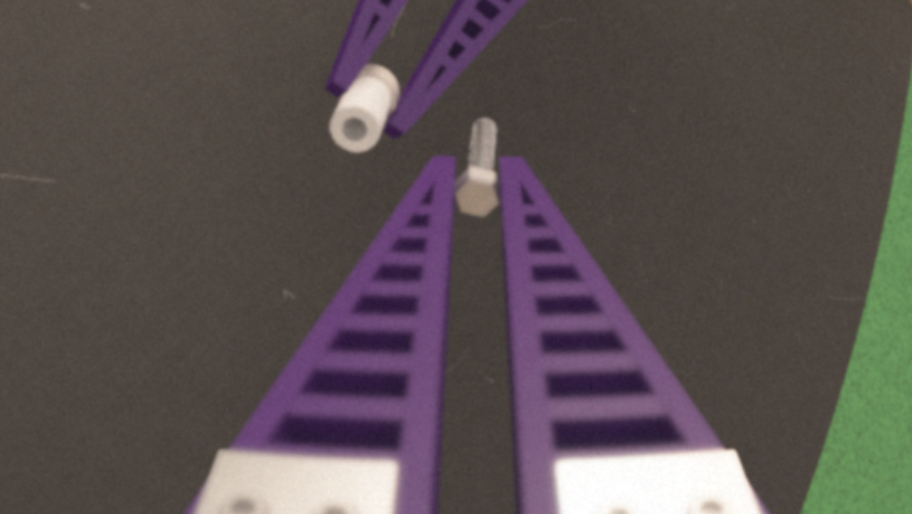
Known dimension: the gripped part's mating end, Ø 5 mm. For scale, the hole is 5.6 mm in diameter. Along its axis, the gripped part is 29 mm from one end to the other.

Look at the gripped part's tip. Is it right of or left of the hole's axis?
right

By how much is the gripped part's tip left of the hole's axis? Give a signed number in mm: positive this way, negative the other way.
-26.9

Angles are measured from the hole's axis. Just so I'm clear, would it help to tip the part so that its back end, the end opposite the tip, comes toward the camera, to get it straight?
Yes

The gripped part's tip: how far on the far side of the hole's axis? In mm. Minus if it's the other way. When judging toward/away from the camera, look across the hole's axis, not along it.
-7.4

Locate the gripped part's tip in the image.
[484, 128]

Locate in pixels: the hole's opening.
[354, 129]

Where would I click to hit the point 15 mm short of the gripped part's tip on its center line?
[481, 161]

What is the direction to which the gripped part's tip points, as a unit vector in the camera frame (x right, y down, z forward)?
[0.04, -0.39, 0.92]

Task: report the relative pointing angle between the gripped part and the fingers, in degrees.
4.8

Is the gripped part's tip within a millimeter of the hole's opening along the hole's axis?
yes

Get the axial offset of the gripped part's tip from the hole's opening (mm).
0.3

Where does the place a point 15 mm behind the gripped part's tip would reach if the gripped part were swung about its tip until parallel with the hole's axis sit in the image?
[483, 158]

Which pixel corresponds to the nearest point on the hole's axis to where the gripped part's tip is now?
[354, 130]
